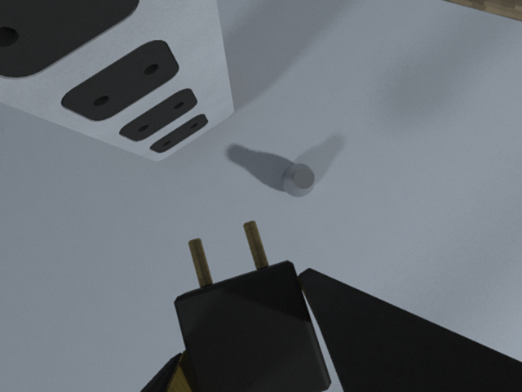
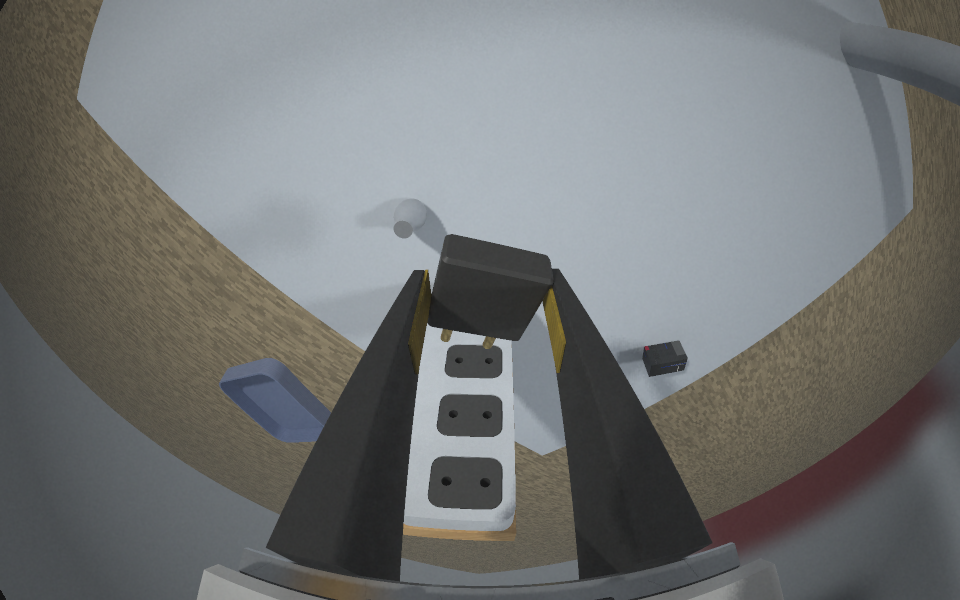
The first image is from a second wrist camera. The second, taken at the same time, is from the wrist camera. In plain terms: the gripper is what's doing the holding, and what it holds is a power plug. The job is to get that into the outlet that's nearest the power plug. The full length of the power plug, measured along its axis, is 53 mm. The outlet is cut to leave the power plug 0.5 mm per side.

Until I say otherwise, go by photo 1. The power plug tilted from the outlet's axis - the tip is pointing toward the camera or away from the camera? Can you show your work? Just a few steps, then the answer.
If it were straight, the power plug would be seen about 92° from end-on
It's seen about 84° from end-on
Its back end leans 92 - 84 = 8° toward the camera, so its tip points away from the camera
Answer: away
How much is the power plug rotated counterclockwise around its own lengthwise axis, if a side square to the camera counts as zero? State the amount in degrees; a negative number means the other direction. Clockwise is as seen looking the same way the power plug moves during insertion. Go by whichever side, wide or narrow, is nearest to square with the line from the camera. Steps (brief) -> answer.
Across its tip, its midline runs from (188, 241) to (254, 220)
Square to the camera, that would run from (186, 241) to (254, 220)
So it's rolled about 10° counterclockwise
Answer: 10
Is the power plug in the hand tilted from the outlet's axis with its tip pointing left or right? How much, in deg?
17 deg right
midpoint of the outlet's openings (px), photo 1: (126, 85)
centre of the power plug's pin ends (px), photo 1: (221, 230)
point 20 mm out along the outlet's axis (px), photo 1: (160, 137)
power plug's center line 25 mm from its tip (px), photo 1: (243, 306)
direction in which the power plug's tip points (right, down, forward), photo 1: [-0.30, -0.94, 0.17]
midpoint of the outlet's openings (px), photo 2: (470, 414)
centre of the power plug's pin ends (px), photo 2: (466, 342)
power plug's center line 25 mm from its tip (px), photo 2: (480, 307)
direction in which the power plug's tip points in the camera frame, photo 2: [-0.26, 0.63, 0.73]
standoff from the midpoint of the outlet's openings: 56.3 mm
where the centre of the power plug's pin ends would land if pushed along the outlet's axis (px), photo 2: (471, 413)
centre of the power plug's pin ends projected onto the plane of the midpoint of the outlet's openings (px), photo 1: (126, 87)
